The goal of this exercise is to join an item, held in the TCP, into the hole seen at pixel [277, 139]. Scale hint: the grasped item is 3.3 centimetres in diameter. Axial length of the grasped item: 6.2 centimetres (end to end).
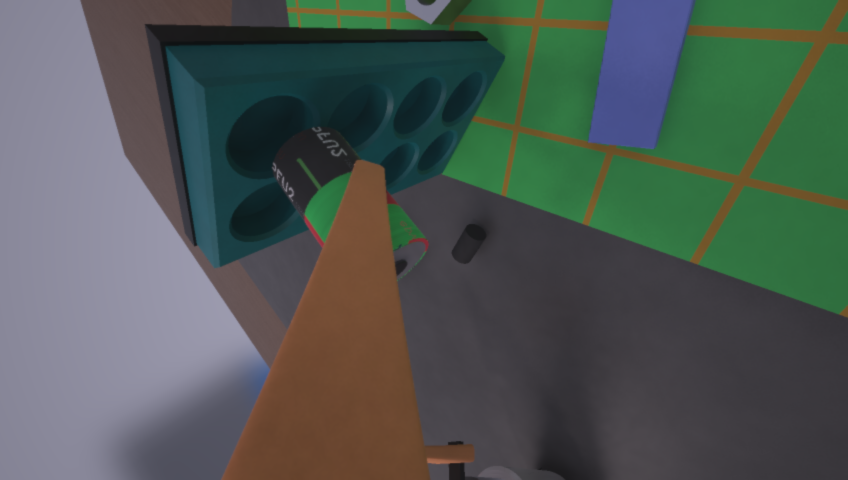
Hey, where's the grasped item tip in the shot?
(310, 159)
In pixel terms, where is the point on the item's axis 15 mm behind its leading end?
(328, 183)
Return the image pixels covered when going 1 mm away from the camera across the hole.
1.9
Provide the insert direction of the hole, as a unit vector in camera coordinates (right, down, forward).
[-0.67, -0.70, 0.26]
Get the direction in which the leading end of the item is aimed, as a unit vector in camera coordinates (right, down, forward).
[-0.59, -0.73, 0.33]
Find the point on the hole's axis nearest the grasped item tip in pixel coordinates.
(284, 147)
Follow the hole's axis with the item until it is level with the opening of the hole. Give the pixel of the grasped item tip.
(304, 152)
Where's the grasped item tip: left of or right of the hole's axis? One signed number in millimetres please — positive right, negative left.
5
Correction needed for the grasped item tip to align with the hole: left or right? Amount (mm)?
5 mm left
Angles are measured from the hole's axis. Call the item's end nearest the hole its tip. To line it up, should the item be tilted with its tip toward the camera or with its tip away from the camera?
Tilt it 4° with its tip toward the camera.
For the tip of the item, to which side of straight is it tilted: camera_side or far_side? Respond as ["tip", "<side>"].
["tip", "far_side"]
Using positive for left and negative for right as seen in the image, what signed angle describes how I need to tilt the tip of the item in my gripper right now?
5°
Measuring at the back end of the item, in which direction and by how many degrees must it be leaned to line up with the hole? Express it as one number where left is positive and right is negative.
-5°
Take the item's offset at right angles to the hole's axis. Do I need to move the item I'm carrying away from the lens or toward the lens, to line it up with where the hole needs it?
I need to move it toward the lens.
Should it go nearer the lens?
Yes
